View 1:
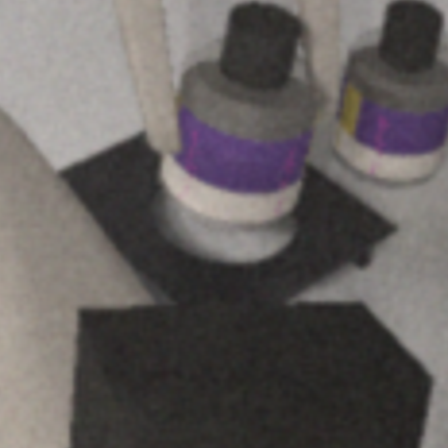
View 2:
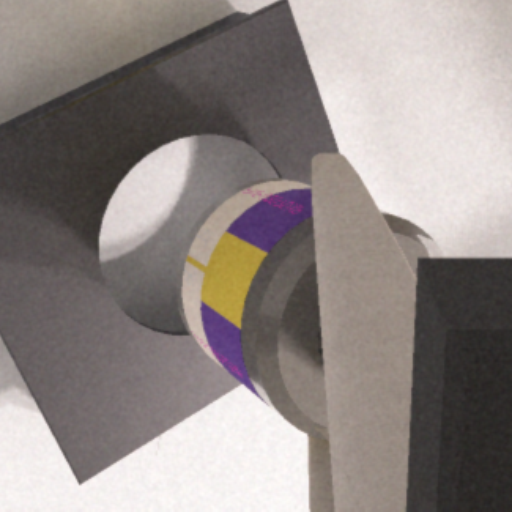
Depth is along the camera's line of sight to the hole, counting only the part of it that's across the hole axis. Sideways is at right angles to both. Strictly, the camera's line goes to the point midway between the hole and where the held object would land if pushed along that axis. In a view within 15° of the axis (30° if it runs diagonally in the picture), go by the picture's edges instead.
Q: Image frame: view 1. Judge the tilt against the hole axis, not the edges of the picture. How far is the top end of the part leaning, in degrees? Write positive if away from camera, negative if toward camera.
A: +3°
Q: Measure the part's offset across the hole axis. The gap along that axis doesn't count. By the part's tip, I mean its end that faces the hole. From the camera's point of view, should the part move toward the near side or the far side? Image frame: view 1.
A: Toward the far side.
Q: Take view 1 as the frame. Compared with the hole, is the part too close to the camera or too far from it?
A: Too close
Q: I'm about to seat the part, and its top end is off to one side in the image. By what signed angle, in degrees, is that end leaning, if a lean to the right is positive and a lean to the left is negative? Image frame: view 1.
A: 4°
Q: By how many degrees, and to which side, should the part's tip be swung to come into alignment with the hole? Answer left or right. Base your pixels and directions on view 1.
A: 4 degrees, right
